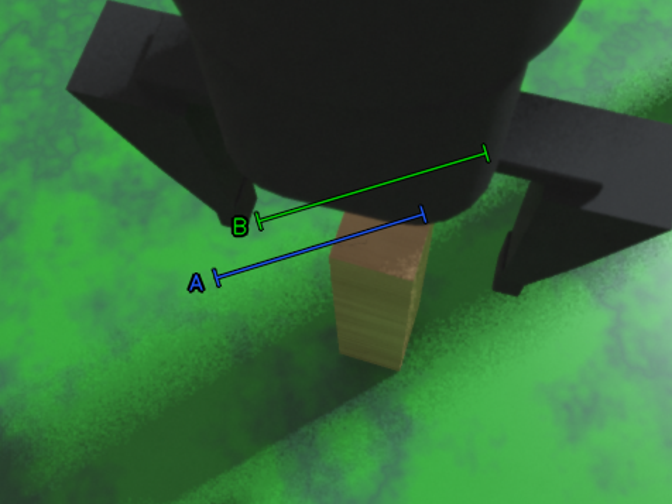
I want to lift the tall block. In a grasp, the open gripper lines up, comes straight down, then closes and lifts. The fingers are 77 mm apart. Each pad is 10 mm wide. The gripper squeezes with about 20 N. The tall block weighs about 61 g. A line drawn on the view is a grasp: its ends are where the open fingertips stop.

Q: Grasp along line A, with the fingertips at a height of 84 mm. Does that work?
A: No.
